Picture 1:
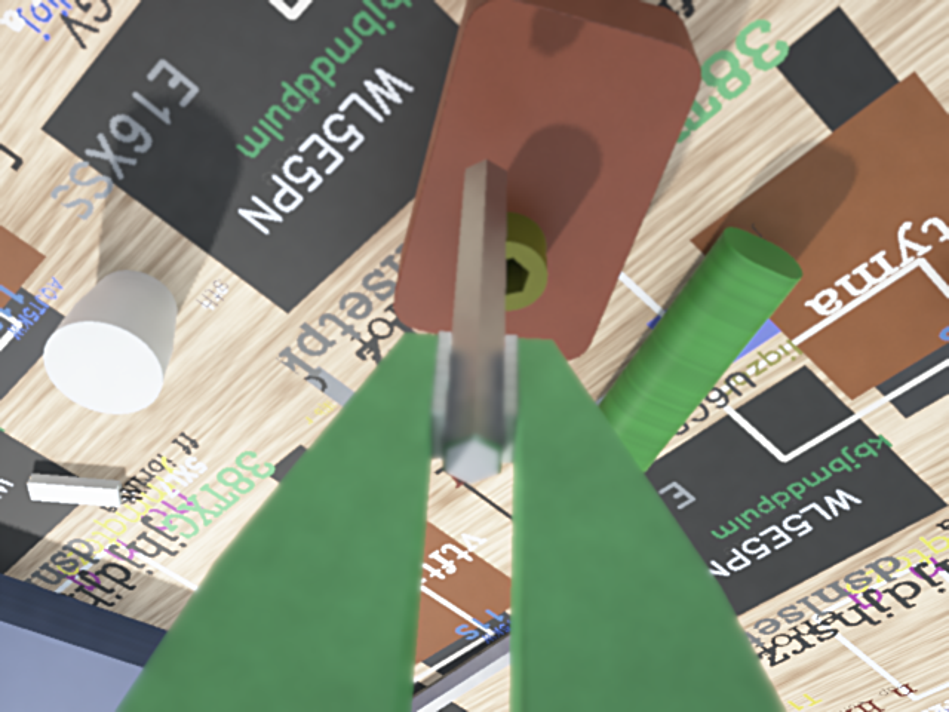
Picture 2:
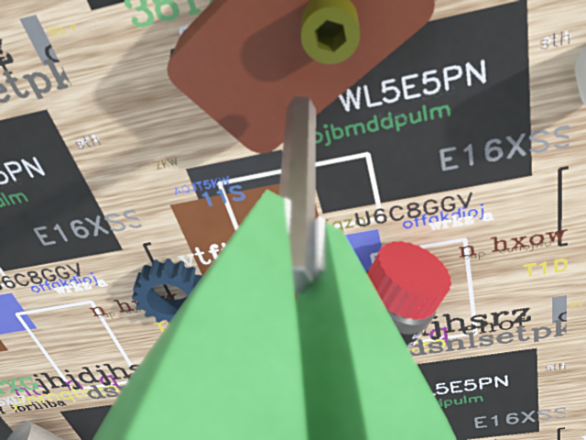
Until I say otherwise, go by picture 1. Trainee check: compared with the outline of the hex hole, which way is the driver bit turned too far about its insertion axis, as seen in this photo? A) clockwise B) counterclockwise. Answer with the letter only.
B
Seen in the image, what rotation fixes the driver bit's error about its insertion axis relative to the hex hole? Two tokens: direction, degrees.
clockwise 13
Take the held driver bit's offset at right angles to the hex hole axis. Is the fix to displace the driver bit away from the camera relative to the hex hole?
Yes
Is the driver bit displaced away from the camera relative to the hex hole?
No
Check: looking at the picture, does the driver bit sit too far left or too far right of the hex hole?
Too far left
